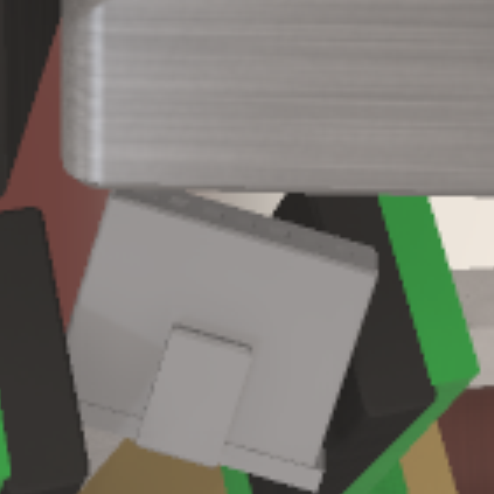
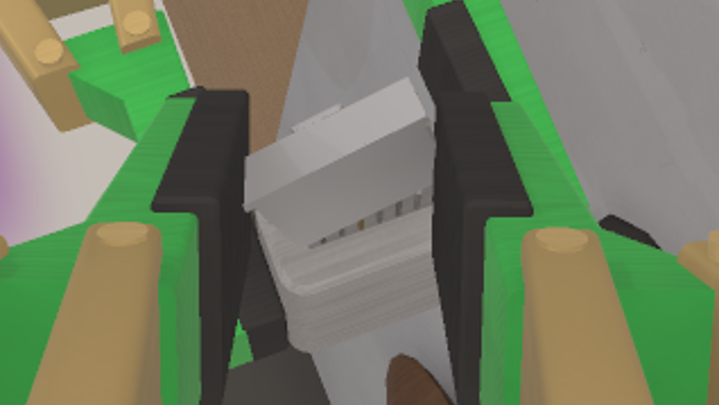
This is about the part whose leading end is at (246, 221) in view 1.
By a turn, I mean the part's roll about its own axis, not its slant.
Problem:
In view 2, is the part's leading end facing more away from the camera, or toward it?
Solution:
away
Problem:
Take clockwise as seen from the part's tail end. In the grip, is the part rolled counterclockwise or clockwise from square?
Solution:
counterclockwise
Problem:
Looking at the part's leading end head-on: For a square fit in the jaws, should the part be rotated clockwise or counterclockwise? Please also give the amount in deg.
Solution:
21.8° counterclockwise
